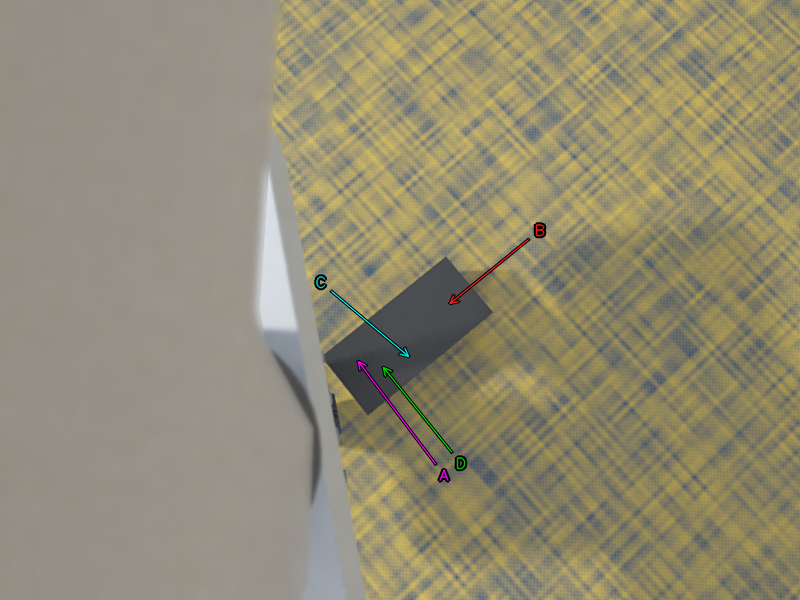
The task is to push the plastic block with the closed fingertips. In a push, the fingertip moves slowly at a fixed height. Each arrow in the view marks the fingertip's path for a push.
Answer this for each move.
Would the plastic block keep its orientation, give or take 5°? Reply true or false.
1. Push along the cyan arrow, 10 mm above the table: false
